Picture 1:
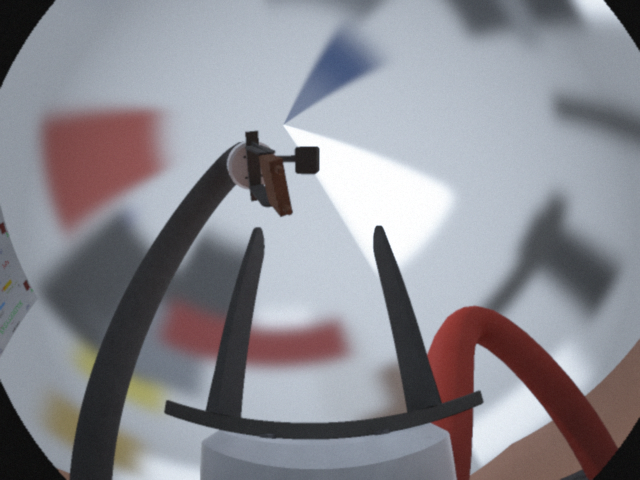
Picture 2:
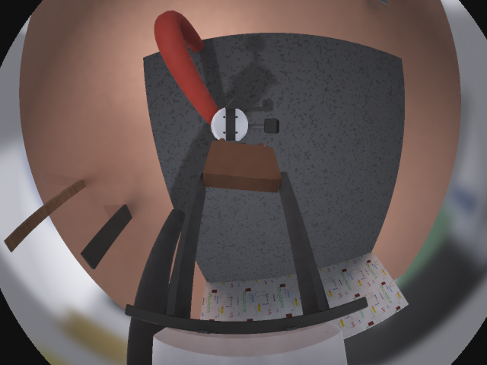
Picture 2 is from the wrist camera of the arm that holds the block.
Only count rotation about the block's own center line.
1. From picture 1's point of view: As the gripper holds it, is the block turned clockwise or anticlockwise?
anticlockwise
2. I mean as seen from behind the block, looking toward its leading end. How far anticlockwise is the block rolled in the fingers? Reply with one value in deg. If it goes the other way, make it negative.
-8
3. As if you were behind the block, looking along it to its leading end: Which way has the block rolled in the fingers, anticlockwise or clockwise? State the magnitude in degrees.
clockwise, 8°
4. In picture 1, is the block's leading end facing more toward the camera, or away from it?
toward
